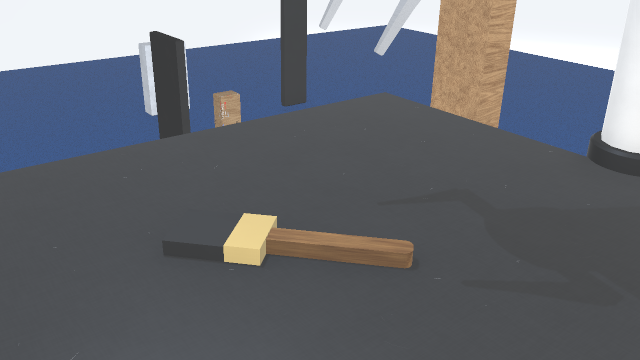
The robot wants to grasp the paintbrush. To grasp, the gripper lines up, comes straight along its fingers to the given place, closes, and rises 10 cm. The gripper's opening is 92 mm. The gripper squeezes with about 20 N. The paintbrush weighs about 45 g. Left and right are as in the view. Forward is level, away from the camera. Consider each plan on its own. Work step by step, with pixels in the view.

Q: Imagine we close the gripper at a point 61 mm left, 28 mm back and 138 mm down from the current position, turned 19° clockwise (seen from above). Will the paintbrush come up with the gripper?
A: Open fingertips: (263, 205) and (257, 266)
Their height above the table: 6 mm
Way in: clear.
The fingers overlap it by 9 mm from their tips.
Width at the pads: 52 mm
Once gripped, the pads press on it about 5° from head-on.
Weight: about 45 g
Center of mass: (265, 239)
The pads can hold that.
Answer: Yes.

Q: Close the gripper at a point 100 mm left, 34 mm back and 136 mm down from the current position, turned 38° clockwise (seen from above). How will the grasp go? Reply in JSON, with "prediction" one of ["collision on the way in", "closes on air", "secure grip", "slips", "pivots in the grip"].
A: Open fingertips: (174, 265) and (232, 206)
Their height above the table: 9 mm
Way in: clear.
The fingers overlap it by 6 mm from their tips.
Width at the pads: 51 mm
Once gripped, the pads press on it about 10° from head-on.
Weight: about 45 g
Center of mass: (265, 239)
The pads can hold that.
Answer: {"prediction": "secure grip"}

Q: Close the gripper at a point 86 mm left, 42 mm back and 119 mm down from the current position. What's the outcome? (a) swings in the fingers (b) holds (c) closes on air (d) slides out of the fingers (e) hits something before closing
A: Open fingertips: (208, 192) and (237, 250)
Their height above the table: 25 mm
Way in: clear.
Between the pads: nothing. They close 14 mm short of it.
Answer: c

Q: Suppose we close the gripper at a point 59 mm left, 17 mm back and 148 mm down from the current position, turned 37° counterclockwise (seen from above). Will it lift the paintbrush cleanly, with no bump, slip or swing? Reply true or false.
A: Open fingertips: (218, 221) and (314, 253)
Their height above the table: -3 mm
Way in: a finger hits the paintbrush at (323, 232).
Answer: false

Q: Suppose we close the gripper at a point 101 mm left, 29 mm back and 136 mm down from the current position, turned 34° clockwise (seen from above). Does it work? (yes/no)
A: Open fingertips: (177, 263) and (228, 204)
Their height above the table: 8 mm
Way in: clear.
The fingers overlap it by 6 mm from their tips.
Width at the pads: 50 mm
Once gripped, the pads press on it head-on.
Weight: about 45 g
Center of mass: (265, 239)
The pads can hold that.
Answer: yes
